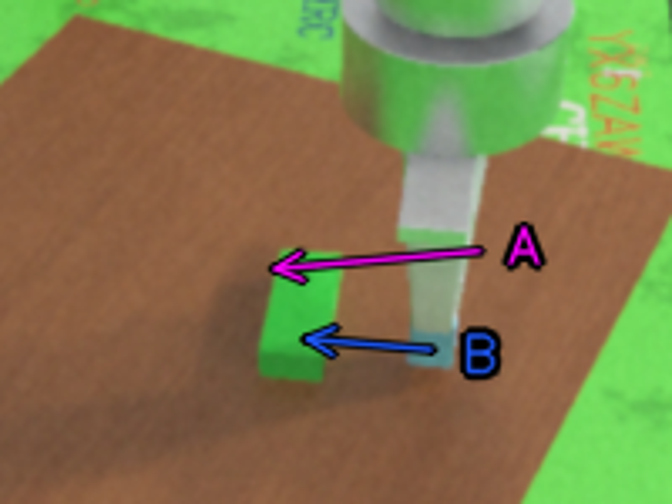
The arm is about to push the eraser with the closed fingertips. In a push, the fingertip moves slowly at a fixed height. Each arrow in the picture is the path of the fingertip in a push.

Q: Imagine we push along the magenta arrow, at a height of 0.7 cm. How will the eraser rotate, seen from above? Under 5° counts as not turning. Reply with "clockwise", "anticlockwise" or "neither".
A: anticlockwise
